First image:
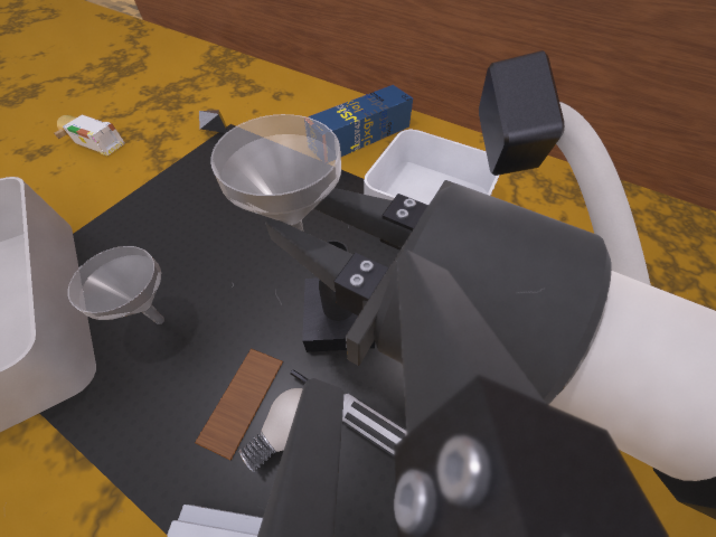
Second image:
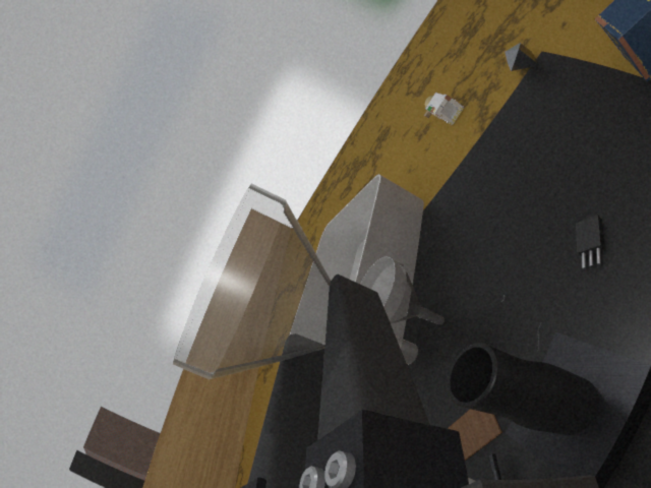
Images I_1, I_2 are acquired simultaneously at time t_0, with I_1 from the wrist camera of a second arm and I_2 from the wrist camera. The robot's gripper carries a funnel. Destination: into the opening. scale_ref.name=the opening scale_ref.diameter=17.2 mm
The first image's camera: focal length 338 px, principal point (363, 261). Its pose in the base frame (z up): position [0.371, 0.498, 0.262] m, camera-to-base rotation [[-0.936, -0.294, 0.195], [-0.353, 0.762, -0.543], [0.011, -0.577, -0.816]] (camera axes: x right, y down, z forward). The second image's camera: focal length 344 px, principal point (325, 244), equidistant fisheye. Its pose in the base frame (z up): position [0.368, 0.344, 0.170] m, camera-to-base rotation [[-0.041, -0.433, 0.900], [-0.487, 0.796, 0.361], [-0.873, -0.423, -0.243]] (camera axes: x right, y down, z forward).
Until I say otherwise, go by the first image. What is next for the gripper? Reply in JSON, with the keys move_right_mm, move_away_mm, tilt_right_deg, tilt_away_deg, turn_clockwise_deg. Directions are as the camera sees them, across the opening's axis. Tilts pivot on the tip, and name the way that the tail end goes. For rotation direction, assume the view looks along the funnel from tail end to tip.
{"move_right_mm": 18.9, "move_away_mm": 0.6, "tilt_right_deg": 0, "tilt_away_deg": 0, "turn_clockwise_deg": 0}
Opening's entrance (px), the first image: (332, 252)
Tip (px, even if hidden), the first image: (300, 247)
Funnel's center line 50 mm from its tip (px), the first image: (284, 182)
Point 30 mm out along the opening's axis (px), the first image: (329, 219)
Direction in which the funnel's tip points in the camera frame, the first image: [-0.01, 0.57, 0.82]
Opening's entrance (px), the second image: (470, 374)
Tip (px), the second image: (411, 354)
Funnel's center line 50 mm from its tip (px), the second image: (268, 298)
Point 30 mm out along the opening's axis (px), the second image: (391, 346)
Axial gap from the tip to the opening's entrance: 0.0105 m
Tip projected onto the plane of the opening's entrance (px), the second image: (434, 362)
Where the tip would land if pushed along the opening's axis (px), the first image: (302, 257)
